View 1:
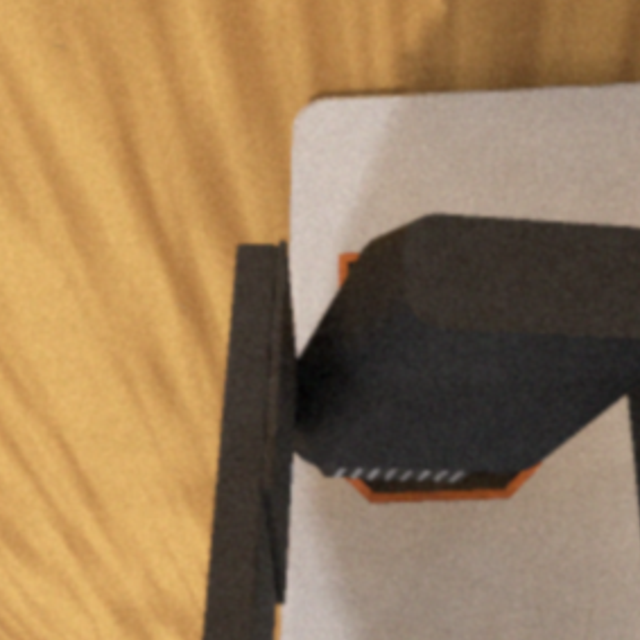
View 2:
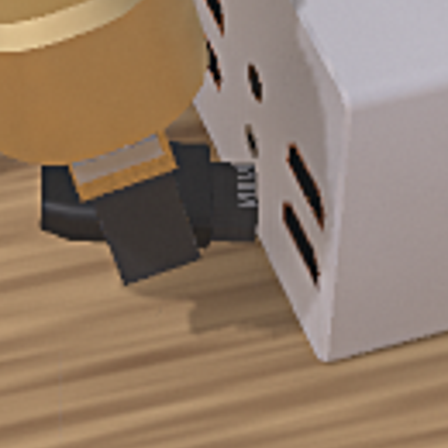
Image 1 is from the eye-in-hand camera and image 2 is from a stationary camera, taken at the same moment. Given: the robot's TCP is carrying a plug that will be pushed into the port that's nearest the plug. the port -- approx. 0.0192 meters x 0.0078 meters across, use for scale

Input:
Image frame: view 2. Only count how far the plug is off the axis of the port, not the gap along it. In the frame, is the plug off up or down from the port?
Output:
down
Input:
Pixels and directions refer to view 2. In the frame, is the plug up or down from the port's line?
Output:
It's down from the line in the frame.
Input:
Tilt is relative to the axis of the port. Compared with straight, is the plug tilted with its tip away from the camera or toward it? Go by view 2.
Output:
It's tilted with its tip toward the camera.
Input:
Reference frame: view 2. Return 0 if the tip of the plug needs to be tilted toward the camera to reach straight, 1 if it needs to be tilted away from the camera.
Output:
1
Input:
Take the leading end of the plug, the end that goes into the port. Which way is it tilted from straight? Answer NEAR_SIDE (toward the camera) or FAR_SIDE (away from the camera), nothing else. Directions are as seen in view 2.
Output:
NEAR_SIDE
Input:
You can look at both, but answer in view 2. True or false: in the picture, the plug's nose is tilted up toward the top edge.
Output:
False
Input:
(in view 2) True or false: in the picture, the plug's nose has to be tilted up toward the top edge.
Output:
True
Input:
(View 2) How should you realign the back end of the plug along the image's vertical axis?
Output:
Tilt it down
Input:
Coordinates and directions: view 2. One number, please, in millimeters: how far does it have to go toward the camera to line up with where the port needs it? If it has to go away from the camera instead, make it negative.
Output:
-5.0 mm
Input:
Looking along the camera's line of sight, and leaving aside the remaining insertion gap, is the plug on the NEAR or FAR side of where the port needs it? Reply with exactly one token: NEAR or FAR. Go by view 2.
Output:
NEAR
